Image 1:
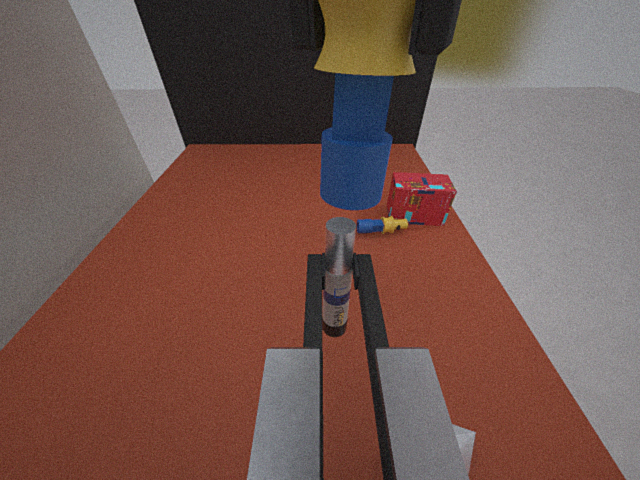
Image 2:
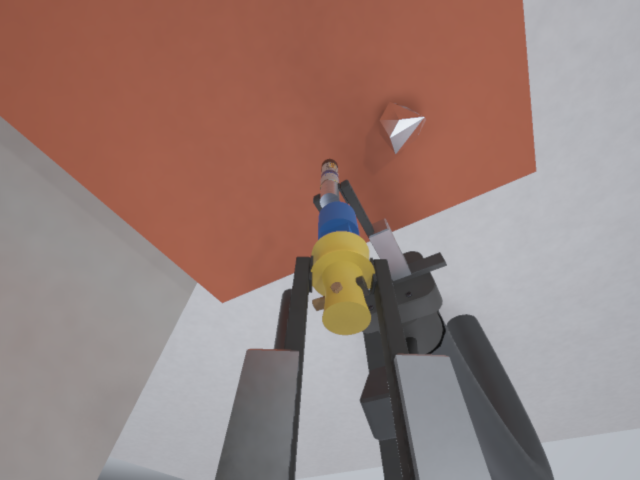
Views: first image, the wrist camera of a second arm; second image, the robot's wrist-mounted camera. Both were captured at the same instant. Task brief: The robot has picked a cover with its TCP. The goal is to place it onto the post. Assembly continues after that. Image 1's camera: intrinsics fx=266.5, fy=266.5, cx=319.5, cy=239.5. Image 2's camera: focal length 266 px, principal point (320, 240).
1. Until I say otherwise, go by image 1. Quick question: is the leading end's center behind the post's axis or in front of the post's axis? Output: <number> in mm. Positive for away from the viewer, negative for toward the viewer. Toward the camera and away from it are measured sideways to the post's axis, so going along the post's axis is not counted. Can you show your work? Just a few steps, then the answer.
Image 1: leading end at (350, 194), post at (340, 225)
Image 2: leading end at (336, 218), post at (329, 202)
Let g be the gap along the axis, d the offset away from image 1's camera, and s the offset to the right in image 1
s ≈ 2.7 mm
In image 1 it looks 11.4 mm out along the axis: 0.82 g + 0.57 d - 0.01 s = 11.4
In image 2 it looks 9.8 mm out along the axis: 0.42 g - 0.85 d - 0.33 s = 9.8
Solving: g = 16.9 mm, d = -4.2 mm
So: -4.2
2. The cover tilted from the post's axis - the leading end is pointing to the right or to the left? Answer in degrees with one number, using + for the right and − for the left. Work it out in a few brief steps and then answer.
Leading end at (350, 194)
50 mm back along its center line: (369, 18)
If it were straight, that would be at (365, 18)
The difference has a component of 4.2 px to the right
At about 3.98 px/mm, that's 4.2 / 3.98 = 1.1 mm
Its tail end leans asin(1.1 / 50) = 1° that way, so its leading end points to the left
So: -1
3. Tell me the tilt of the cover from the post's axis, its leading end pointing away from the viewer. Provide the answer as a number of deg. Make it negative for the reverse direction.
-1
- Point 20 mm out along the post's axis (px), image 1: (343, 181)
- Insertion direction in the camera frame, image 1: [-0.01, 0.79, 0.62]
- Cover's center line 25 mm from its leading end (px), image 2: (339, 240)
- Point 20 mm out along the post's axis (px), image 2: (330, 216)
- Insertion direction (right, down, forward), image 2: [0.03, -0.55, 0.84]
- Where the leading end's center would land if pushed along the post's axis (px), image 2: (336, 206)
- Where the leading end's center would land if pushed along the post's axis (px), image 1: (347, 231)
